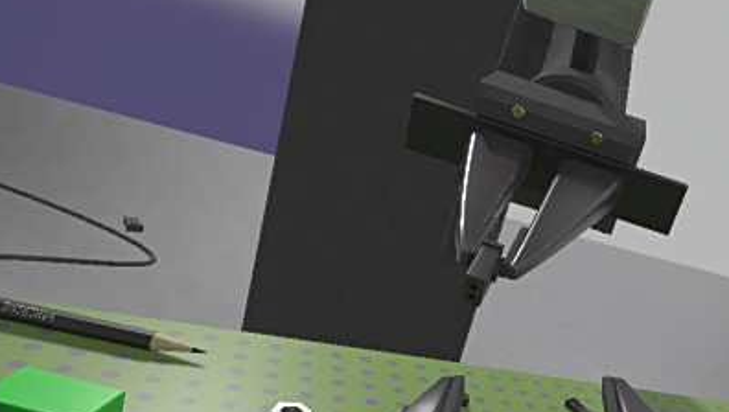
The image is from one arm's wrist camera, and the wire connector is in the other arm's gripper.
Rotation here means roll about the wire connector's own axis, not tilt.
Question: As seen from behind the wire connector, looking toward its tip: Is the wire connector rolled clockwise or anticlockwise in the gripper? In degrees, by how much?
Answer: 0°
